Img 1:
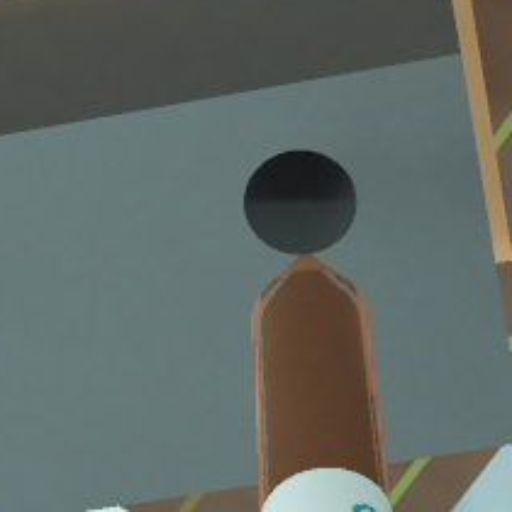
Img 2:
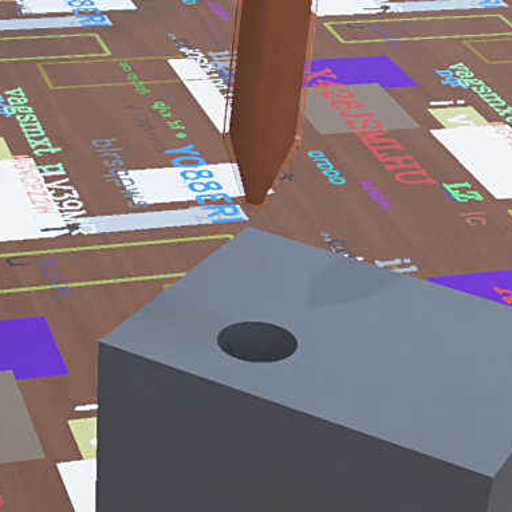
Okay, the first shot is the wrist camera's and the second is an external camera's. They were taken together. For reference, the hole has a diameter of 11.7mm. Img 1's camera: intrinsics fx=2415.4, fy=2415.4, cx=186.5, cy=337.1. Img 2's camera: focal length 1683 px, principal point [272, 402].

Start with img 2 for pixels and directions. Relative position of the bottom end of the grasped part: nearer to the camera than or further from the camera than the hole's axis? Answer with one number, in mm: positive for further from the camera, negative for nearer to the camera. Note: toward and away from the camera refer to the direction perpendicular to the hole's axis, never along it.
-2
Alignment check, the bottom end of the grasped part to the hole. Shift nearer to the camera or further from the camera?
further
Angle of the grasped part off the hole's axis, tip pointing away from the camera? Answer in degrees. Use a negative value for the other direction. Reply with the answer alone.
-7
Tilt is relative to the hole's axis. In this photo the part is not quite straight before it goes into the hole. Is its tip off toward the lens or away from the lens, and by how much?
Toward the lens, 7°
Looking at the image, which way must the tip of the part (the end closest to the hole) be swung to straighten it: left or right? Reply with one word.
right
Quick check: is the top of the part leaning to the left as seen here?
No.
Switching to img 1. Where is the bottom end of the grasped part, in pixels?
[305, 266]
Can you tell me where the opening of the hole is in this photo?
[300, 202]
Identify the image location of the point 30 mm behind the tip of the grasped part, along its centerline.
[320, 446]
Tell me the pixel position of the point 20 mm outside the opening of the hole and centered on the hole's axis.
[299, 281]
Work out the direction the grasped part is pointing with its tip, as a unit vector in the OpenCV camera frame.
[0.00, -0.53, 0.85]
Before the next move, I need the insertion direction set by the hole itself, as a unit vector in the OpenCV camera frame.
[0.05, -0.43, 0.90]
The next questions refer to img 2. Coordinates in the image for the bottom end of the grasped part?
[253, 207]
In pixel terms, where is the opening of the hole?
[257, 341]
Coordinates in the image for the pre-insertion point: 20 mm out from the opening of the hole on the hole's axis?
[267, 216]
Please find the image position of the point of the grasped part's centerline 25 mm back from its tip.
[274, 25]
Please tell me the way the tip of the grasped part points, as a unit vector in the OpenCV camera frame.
[-0.11, 0.90, 0.43]
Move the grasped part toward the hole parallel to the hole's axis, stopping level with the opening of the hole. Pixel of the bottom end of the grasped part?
[243, 346]
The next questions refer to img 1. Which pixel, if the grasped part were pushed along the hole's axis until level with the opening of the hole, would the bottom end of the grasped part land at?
[306, 180]
